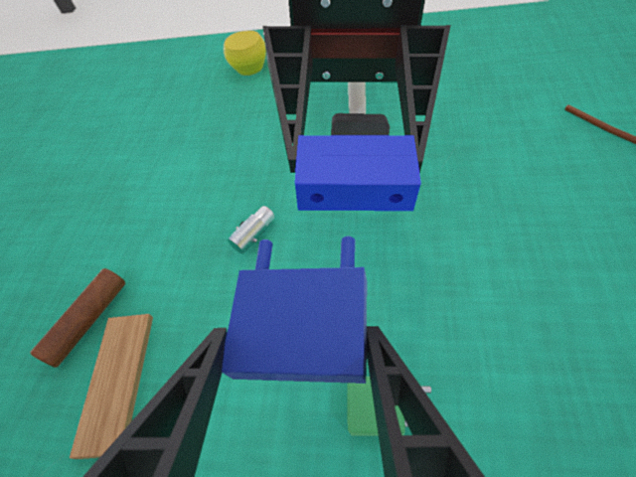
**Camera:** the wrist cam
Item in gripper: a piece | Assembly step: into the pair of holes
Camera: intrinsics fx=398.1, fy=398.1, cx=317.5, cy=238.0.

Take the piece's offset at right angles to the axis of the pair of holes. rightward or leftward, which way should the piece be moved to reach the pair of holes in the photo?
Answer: rightward
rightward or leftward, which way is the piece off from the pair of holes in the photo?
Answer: leftward
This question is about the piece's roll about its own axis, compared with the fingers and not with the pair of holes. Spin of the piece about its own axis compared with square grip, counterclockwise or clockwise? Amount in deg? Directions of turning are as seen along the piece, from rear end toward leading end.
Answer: 10.3° counterclockwise
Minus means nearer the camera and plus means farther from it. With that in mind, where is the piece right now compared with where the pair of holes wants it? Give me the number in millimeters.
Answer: +1.3 mm
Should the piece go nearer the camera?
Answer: Yes
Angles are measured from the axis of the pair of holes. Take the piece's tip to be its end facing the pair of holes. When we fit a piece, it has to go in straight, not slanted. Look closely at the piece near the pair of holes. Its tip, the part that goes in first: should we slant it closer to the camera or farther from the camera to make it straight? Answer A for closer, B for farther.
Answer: B
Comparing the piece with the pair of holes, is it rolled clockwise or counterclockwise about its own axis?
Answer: counterclockwise
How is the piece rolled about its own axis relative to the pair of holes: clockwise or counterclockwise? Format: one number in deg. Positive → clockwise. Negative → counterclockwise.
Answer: -9.1
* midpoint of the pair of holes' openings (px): (356, 198)
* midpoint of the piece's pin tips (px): (306, 240)
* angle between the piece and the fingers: 34.5°
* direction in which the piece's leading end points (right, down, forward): [0.07, -0.85, 0.52]
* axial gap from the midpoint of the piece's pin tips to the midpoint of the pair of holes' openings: 20.7 mm
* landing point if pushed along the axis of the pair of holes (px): (308, 199)
